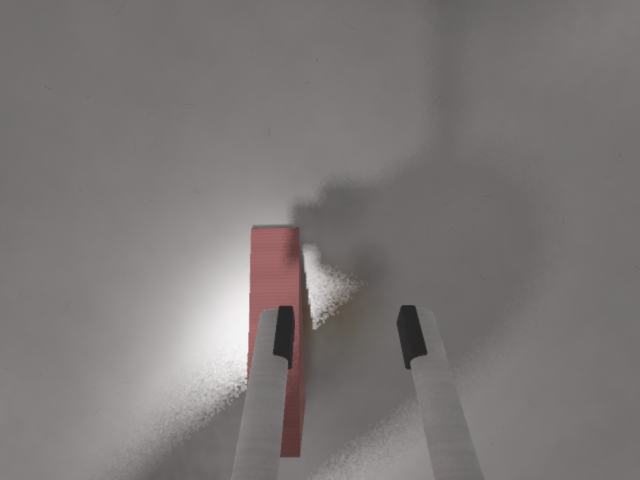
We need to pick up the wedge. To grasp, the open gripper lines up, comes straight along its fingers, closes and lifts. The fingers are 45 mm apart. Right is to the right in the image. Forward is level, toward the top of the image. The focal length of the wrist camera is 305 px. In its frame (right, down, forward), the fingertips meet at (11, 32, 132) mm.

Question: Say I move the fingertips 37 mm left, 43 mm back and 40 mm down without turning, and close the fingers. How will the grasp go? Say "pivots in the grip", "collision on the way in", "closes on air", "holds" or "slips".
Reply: holds

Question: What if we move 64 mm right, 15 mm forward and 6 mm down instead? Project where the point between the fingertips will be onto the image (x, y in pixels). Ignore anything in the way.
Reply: (492, 277)
